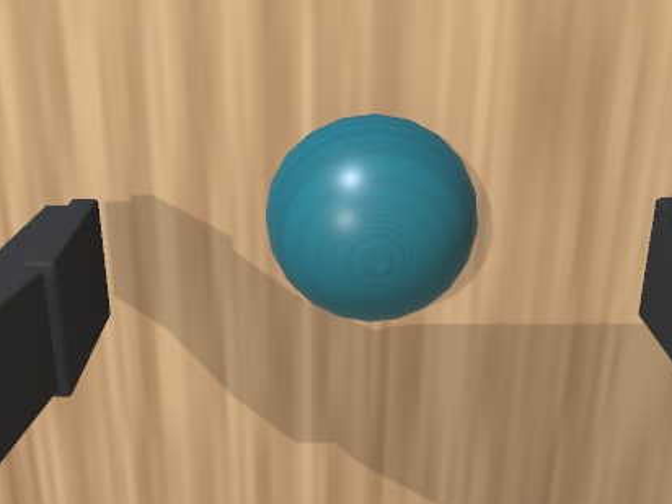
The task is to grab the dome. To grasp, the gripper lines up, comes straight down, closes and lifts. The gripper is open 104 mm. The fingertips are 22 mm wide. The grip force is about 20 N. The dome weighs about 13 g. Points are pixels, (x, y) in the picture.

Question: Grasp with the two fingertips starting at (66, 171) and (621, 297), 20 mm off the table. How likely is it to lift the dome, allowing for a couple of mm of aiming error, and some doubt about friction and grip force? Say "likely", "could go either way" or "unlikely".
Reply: unlikely
